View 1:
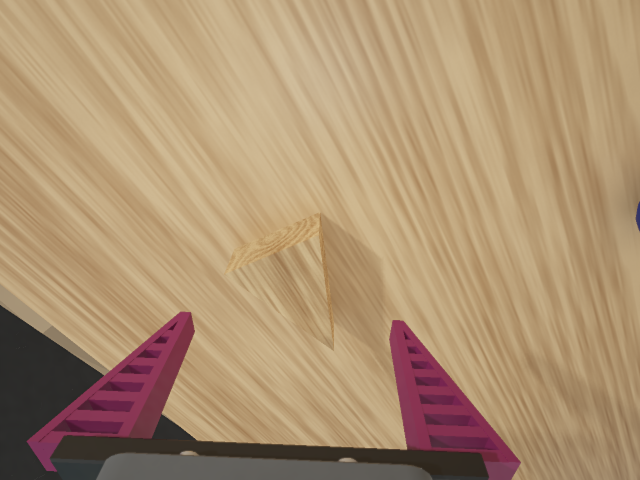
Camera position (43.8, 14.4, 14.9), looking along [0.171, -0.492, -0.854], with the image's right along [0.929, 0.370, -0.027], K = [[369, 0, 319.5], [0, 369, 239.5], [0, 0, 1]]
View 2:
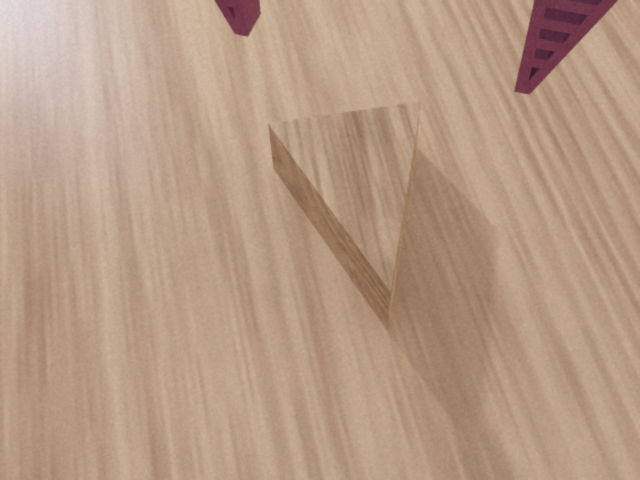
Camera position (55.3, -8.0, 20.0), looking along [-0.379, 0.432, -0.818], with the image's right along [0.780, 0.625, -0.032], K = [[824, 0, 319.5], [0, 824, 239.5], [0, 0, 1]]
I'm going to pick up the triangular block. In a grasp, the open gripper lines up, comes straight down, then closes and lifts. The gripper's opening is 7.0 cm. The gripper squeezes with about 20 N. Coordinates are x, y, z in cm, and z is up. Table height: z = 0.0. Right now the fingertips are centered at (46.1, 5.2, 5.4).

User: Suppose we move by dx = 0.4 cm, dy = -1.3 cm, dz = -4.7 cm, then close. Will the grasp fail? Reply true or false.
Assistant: false

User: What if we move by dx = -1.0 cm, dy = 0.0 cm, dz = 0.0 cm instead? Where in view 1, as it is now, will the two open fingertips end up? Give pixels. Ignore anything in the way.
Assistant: (163, 313) and (363, 321)

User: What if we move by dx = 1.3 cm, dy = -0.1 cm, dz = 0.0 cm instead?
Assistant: (229, 335) and (422, 343)

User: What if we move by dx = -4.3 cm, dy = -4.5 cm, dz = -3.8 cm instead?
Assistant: (110, 303) and (255, 308)
